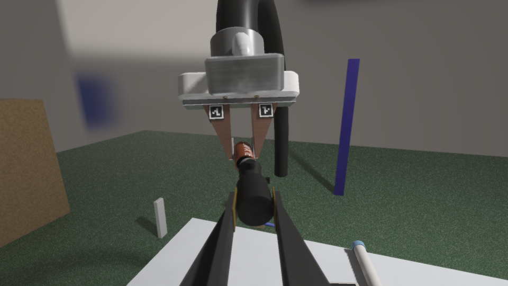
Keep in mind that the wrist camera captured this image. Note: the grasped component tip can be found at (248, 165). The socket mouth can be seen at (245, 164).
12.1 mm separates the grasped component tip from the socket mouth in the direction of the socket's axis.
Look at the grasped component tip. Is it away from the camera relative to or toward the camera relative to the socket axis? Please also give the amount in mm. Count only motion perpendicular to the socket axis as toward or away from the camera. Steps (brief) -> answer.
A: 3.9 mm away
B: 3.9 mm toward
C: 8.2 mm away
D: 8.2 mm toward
Leading end at (248, 165), socket at (245, 164)
Gap along the axis ≈ 12.1 mm
Pushed straight in, it lands at (247, 160)
Its miss has a component of 3.5 px toward the camera
Scale that way ≈ 0.89 px/mm
Offset = 3.5 / 0.89 = 3.9 mm
=> B
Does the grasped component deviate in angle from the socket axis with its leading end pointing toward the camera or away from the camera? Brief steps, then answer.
If it were straight, the grasped component would be seen about 27° from end-on
It's seen about 29° from end-on
Its back end leans 29 - 27 = 2° away from the camera, so its leading end points toward the camera
=> toward
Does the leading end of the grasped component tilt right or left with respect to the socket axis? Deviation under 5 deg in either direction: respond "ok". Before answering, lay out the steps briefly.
Leading end at (248, 165)
50 mm back along its center line: (253, 197)
If it were straight, that would be at (254, 195)
The difference has a component of 1.3 px left
At about 1.33 px/mm, that's 1.3 / 1.33 = 1.0 mm
Its back end leans asin(1.0 / 50) = 1° that way, so its leading end points right
=> ok
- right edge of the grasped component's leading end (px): (256, 164)
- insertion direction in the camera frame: [-0.12, -0.34, 0.93]
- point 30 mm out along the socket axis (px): (247, 179)
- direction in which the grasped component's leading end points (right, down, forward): [-0.11, -0.38, 0.92]
